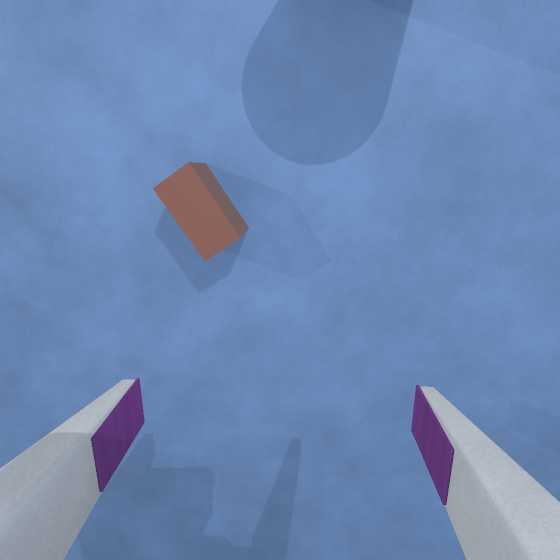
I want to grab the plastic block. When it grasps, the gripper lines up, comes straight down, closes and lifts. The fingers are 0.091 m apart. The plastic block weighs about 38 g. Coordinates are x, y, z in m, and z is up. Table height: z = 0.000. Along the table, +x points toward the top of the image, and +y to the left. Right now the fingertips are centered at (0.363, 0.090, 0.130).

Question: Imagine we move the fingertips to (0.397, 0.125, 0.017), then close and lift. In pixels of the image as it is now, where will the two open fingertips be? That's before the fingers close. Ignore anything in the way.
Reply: (151, 239) and (302, 240)

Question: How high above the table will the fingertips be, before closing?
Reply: 0.017 m

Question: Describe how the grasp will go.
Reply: It's held firmly, and lifts cleanly.
